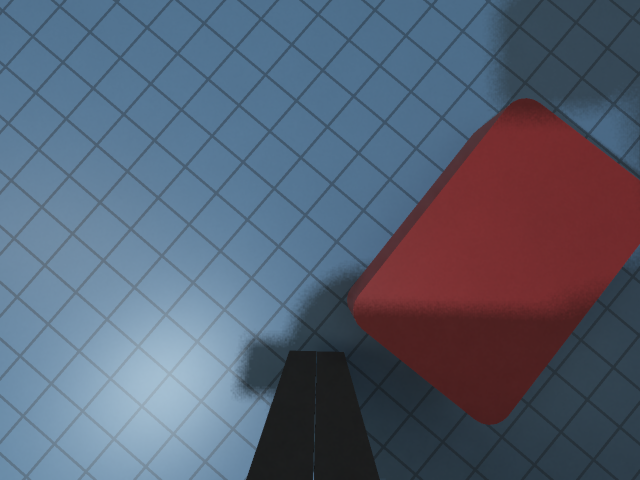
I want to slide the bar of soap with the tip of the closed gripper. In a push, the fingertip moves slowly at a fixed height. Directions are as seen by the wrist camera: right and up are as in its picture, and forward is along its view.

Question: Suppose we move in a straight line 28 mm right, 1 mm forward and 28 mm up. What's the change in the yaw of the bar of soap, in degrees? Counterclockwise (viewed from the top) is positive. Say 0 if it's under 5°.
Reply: -12

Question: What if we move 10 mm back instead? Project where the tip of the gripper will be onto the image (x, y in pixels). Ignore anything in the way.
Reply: (316, 375)

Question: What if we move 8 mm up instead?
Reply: (316, 336)
